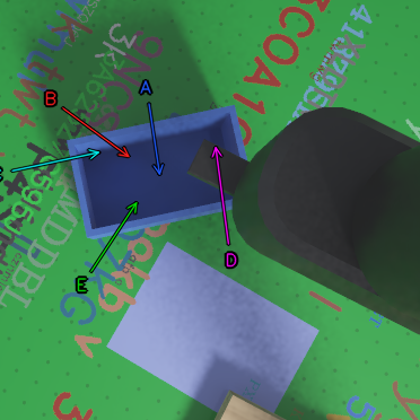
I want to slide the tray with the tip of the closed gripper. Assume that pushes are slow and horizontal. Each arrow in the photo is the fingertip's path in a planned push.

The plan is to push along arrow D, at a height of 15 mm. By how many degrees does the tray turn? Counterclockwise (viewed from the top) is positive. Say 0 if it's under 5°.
42
